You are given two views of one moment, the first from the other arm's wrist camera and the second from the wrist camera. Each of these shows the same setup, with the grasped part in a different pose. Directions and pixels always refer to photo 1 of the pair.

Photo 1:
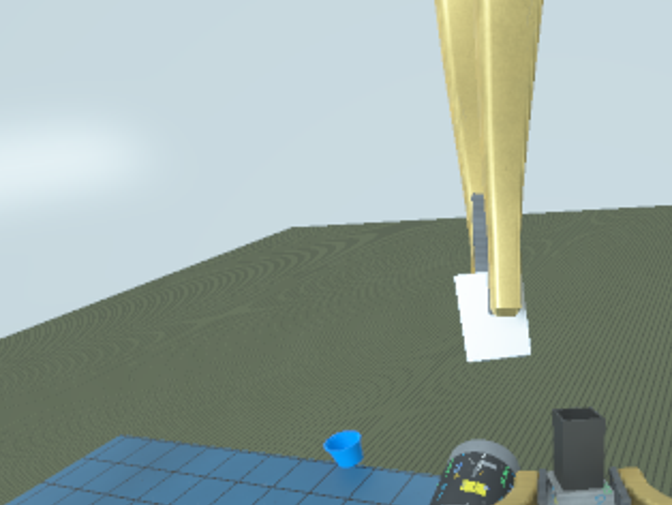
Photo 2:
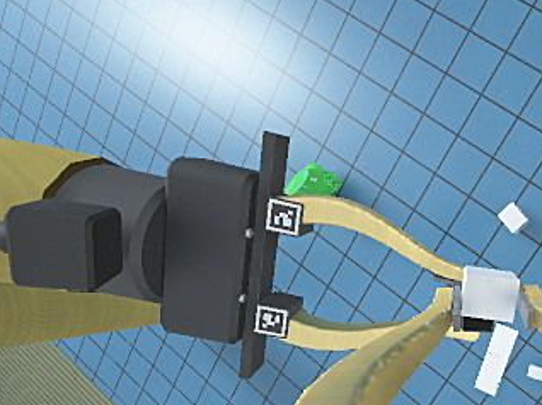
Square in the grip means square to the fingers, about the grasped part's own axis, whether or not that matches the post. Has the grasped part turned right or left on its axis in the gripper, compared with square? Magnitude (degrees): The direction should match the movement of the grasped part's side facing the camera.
Left, 10 degrees

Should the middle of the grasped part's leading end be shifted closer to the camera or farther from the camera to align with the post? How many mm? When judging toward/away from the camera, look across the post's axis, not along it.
Farther, 2.3 mm

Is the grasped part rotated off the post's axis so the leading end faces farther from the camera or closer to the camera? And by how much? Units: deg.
Closer, 1 degree
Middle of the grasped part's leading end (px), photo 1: (500, 355)

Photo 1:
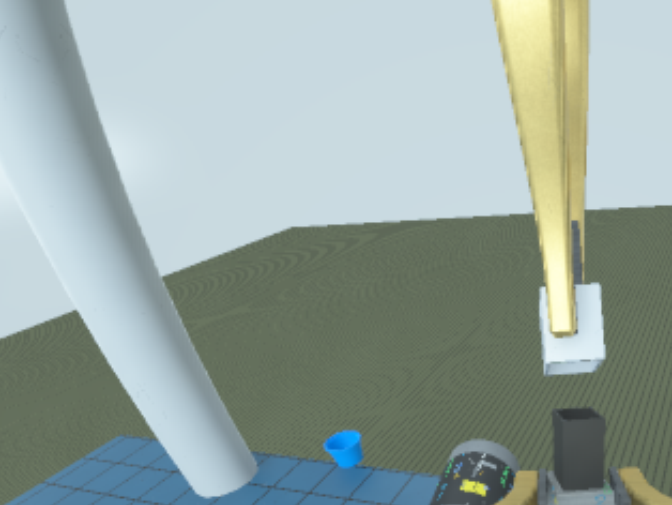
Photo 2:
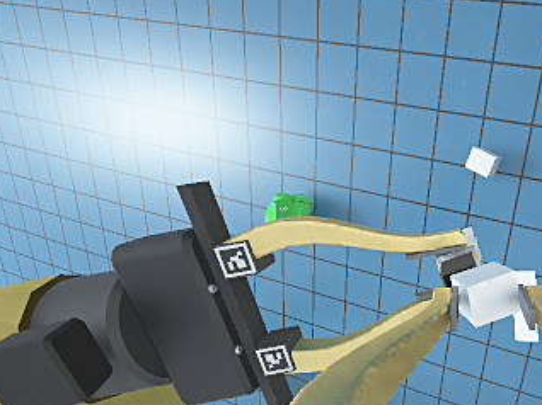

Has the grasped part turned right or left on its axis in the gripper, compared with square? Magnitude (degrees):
Right, 13 degrees

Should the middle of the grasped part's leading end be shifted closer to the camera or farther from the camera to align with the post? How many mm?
Closer, 6.9 mm

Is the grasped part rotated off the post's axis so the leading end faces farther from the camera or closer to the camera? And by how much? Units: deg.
Closer, 18 degrees
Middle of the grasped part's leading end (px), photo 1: (572, 368)
